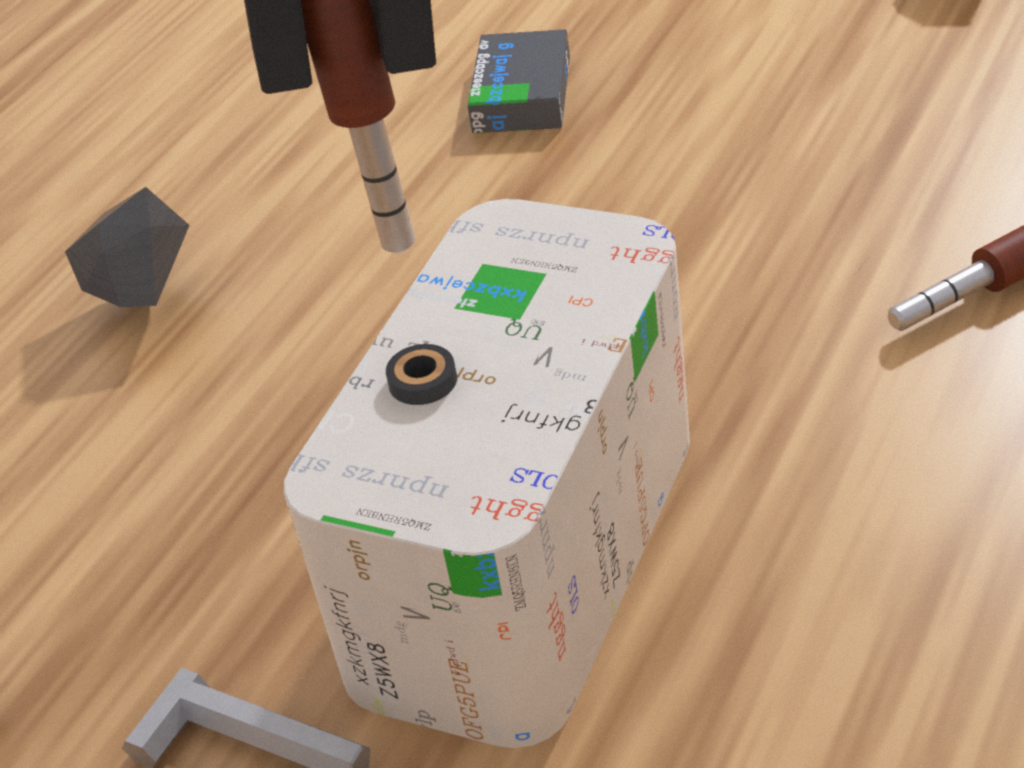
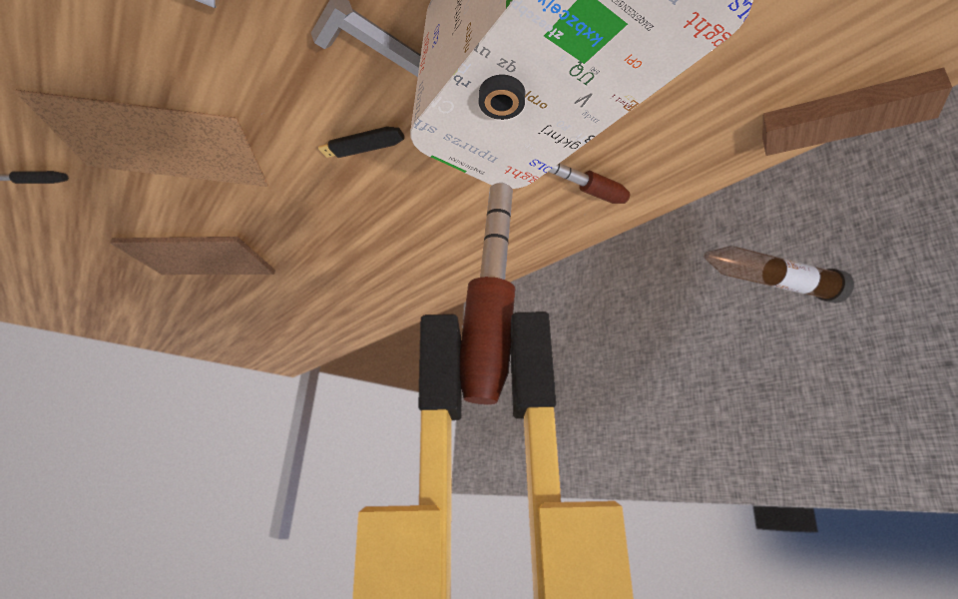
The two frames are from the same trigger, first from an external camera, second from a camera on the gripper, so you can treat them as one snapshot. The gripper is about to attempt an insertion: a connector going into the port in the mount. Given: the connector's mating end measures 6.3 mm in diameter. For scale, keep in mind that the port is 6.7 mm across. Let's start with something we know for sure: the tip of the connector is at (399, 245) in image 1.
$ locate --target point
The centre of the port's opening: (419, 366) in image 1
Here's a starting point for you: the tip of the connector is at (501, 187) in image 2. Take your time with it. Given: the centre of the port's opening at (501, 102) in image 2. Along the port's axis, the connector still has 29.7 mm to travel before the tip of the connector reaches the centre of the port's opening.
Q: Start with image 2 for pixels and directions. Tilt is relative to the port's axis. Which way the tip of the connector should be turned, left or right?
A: It should be turned to the left.
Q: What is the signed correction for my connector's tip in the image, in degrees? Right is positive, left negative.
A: -3°
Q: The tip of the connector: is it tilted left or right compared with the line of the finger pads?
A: Right
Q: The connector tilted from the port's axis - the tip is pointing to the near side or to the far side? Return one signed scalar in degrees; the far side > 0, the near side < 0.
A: 1
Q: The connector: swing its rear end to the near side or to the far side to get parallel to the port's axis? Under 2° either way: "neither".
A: neither
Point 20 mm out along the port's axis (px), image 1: (402, 287)
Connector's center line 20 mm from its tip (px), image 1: (374, 156)
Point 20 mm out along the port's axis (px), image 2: (498, 157)
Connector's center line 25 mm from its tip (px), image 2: (493, 269)
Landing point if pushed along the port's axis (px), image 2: (505, 103)
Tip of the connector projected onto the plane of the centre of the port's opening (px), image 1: (425, 365)
